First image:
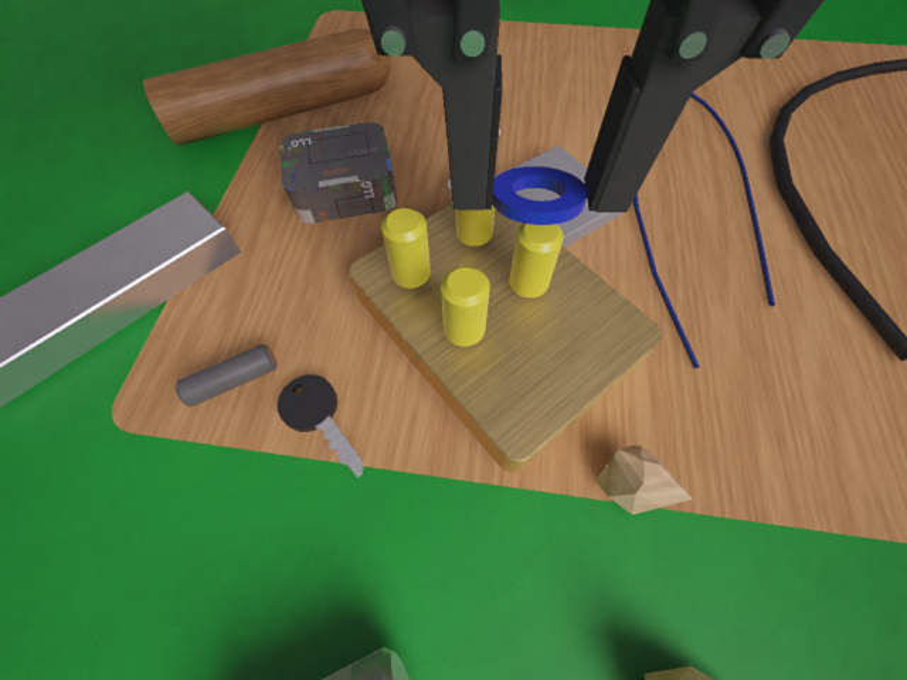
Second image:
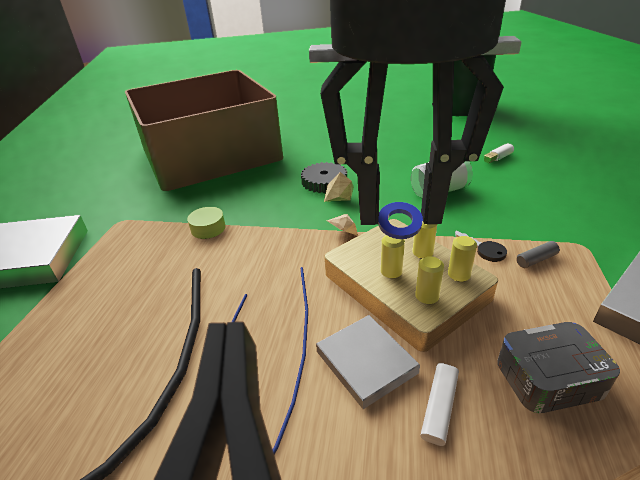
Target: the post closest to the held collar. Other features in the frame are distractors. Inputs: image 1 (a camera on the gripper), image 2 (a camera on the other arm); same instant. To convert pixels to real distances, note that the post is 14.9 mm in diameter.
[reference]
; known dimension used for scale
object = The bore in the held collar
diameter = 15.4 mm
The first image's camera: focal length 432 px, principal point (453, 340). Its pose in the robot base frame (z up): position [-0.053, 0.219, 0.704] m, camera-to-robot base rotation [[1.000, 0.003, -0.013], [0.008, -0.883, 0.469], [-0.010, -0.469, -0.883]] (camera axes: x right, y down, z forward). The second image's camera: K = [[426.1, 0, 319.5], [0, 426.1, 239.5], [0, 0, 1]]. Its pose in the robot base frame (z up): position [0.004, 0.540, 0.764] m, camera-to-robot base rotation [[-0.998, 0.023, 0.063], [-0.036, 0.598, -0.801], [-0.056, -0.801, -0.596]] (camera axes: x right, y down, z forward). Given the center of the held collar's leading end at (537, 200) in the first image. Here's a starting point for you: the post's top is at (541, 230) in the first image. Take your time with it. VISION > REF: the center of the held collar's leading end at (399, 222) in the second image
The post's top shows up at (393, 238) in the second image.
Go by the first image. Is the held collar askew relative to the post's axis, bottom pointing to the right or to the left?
Right
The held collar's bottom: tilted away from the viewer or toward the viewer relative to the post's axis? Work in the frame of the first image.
Toward
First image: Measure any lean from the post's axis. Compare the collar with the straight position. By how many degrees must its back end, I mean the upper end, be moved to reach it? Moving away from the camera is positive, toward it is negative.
-15°
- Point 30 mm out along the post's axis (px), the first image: (560, 151)
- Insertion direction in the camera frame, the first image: [0.01, 0.47, 0.88]
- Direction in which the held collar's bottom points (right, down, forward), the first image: [0.01, 0.69, 0.73]
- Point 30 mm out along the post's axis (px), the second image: (395, 198)
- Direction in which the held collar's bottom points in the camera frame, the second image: [0.06, 0.61, 0.79]
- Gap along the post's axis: 12.6 mm
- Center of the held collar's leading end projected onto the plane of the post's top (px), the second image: (398, 238)
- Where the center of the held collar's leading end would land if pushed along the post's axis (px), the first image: (530, 230)
